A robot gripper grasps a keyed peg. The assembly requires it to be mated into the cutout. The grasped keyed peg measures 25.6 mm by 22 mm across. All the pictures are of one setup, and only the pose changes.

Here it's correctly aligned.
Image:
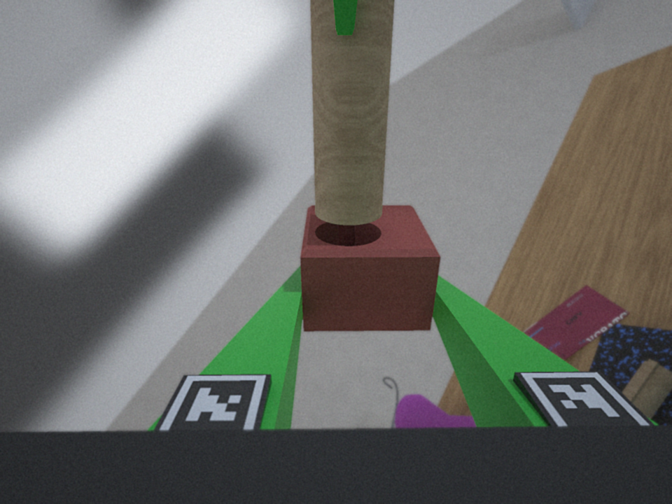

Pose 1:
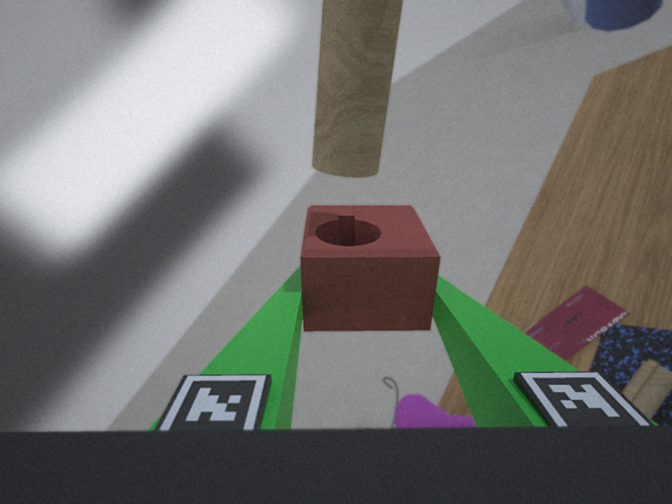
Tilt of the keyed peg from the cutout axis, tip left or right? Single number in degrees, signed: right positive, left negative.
-5
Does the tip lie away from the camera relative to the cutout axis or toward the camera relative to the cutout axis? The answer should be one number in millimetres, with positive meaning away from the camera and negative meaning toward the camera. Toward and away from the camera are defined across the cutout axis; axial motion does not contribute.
+6
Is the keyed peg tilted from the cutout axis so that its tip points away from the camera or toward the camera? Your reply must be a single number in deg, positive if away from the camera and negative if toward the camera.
-1
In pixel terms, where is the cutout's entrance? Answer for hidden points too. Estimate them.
(348, 231)
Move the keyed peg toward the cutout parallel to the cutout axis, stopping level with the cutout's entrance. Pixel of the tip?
(344, 224)
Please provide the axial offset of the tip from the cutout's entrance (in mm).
20 mm

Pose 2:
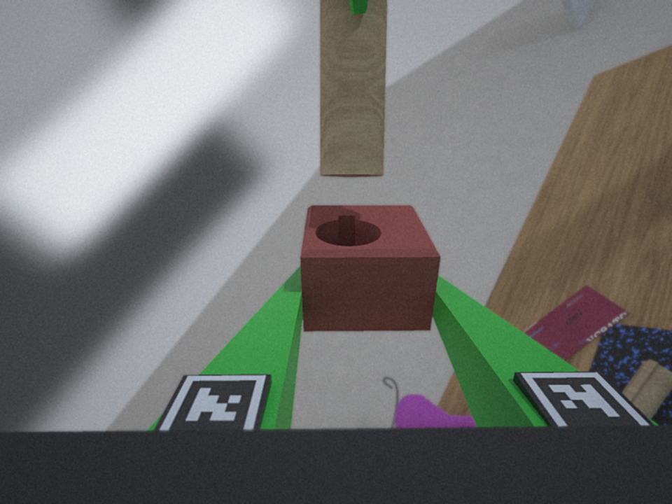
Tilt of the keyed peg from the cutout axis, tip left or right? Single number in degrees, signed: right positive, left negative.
0
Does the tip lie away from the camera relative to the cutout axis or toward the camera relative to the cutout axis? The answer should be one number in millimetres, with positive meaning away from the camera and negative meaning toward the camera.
+12
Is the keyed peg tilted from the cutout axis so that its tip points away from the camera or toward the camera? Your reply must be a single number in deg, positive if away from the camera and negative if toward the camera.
-18
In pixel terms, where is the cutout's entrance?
(348, 231)
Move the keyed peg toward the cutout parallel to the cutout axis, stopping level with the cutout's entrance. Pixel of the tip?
(350, 218)
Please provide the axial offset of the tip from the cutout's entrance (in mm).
16 mm

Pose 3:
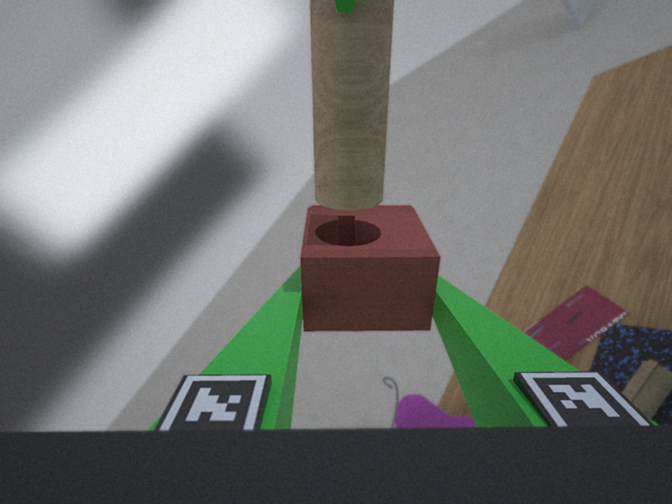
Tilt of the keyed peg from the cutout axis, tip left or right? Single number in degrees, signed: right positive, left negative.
0
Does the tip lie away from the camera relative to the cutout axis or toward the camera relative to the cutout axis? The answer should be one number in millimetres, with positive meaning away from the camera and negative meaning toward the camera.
0
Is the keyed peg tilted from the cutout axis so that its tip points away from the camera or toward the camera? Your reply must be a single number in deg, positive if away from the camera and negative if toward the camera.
0
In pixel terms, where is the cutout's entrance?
(348, 231)
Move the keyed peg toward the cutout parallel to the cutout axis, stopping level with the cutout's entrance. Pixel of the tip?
(348, 231)
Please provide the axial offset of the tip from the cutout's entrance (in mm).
12 mm

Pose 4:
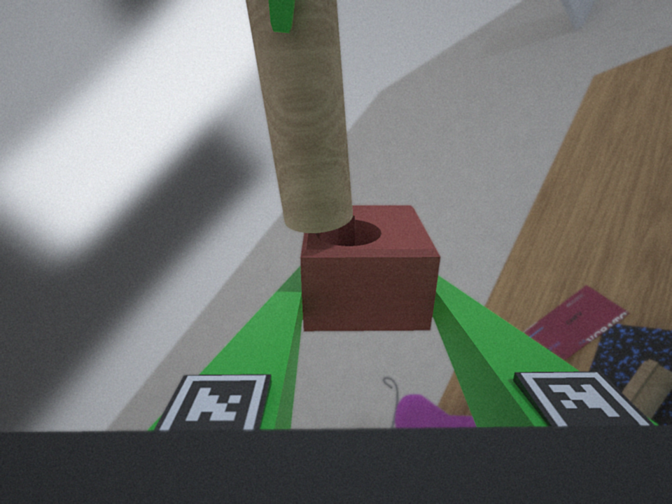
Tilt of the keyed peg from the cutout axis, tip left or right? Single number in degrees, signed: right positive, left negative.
+5
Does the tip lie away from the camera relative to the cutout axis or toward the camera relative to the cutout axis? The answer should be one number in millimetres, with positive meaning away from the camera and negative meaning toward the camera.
-4
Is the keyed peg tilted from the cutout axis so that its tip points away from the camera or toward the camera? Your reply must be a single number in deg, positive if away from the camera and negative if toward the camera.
+4
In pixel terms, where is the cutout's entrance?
(348, 231)
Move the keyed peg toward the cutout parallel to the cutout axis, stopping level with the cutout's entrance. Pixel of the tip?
(319, 236)
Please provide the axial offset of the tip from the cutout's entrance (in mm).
7 mm

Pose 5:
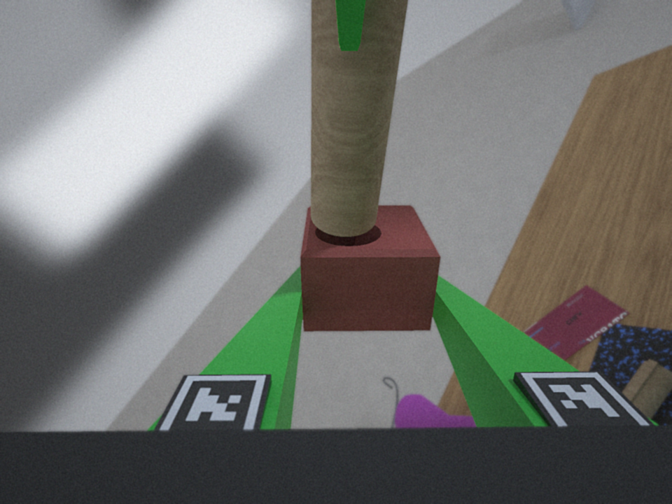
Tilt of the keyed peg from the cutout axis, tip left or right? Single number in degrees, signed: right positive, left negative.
-3
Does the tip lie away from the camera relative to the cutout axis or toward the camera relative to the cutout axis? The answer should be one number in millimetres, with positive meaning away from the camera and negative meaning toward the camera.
+1
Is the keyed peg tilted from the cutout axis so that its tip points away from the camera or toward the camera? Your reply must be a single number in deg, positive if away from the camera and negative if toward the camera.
+15
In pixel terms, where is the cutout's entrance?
(348, 231)
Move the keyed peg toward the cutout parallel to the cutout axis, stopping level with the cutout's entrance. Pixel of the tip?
(343, 230)
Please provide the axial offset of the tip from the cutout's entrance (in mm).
5 mm

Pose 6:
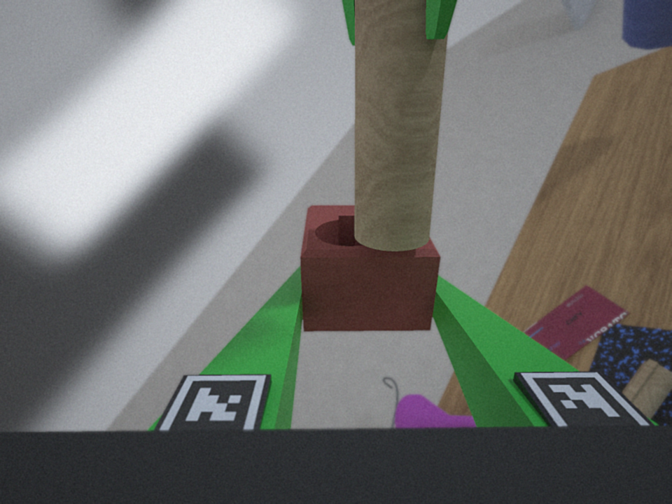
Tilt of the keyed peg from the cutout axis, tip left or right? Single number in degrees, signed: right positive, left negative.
+1
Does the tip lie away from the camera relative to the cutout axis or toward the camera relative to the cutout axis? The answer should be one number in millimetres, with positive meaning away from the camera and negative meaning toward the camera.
-14
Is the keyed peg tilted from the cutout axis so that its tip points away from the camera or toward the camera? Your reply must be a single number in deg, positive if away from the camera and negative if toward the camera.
-2
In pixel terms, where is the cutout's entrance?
(348, 231)
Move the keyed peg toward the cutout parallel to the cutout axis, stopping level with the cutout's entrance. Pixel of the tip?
(390, 252)
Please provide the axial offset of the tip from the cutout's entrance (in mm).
5 mm
